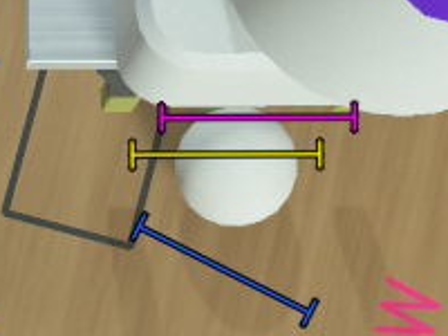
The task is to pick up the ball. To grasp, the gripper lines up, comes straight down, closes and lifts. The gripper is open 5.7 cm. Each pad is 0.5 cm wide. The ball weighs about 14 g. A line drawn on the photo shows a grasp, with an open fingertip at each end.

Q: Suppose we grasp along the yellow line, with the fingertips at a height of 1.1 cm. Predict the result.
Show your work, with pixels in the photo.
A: Open fingertips: [132, 154] and [319, 154]
Way in: clear.
The fingers overlap it by 2.4 cm from their tips.
Width at the pads: 3.4 cm
Once gripped, the pads press on it about 10° from head-on.
Weight: about 14 g
Center of mass: [235, 166], 0.5 cm horizontally from the middle of where it's gripped
The pads can hold that.
Answer: It's held firmly, and lifts cleanly.
